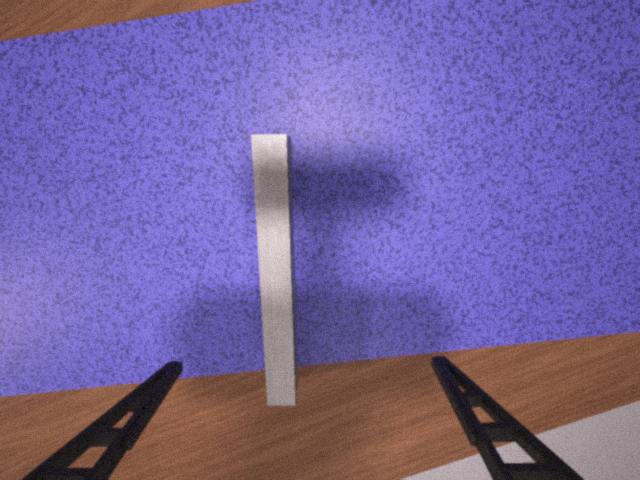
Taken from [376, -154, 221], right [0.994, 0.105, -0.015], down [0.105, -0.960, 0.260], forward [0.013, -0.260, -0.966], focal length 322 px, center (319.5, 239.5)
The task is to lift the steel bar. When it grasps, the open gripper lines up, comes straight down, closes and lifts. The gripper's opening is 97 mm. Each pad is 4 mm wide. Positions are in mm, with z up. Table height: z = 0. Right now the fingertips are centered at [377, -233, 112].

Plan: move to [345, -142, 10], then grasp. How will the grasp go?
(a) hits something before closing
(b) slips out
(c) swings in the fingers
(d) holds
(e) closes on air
e

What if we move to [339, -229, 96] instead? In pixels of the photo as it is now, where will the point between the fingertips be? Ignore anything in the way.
[221, 321]

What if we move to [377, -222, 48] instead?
[314, 276]

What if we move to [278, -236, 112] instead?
[52, 343]

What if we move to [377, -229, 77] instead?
[310, 310]

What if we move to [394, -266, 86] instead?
[336, 389]

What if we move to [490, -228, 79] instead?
[540, 335]

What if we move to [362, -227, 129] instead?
[259, 373]

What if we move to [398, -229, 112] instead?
[359, 359]
